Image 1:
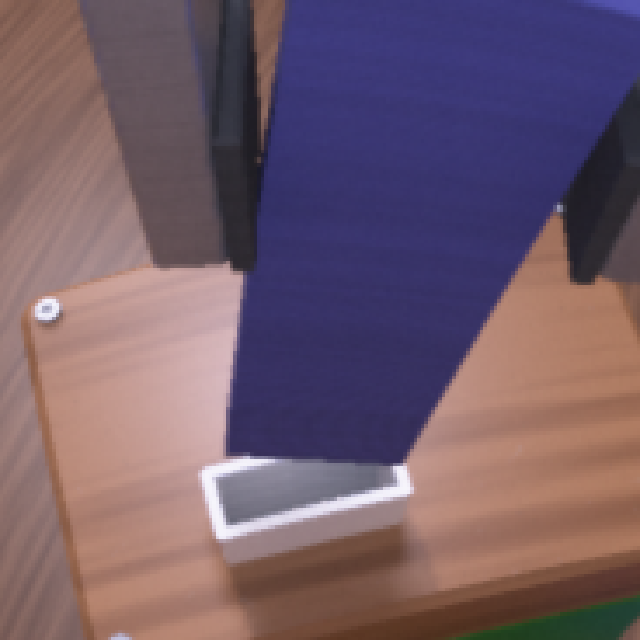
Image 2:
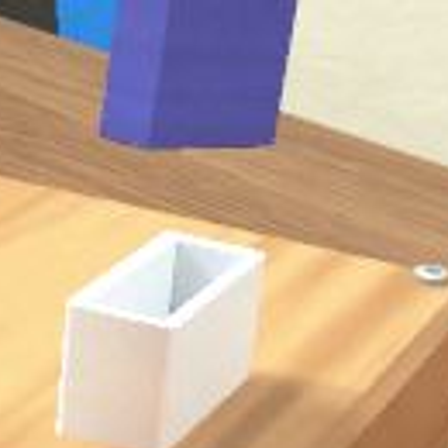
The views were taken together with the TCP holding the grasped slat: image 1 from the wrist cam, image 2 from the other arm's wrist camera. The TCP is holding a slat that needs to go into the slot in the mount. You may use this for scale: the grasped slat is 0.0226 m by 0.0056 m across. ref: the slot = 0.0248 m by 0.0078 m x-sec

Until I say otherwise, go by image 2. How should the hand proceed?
Swing the slat's tail end 3 degrees to the left and 8 degrees nearer to the camera, pivoting on its tip. Roll it 15 degrees anticlockwise, as seen from its tail end. Move the slat 1 mm nearer to the camera. Then push it straight in.
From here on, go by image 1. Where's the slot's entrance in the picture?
[305, 480]
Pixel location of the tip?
[314, 442]
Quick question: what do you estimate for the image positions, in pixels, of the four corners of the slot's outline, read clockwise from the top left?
[213, 477], [384, 436], [399, 485], [226, 527]
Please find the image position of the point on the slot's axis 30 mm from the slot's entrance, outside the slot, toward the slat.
[302, 386]
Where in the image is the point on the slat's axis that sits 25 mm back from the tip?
[347, 344]
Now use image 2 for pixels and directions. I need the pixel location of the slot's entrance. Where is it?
[170, 276]
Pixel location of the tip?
[188, 142]
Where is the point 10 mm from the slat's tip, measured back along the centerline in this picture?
[205, 35]
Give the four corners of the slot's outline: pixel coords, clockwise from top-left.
[87, 301], [176, 238], [247, 254], [164, 319]
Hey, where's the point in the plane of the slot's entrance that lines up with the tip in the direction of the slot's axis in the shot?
[174, 273]
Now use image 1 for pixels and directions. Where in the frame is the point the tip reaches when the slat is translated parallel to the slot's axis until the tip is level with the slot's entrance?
[314, 478]
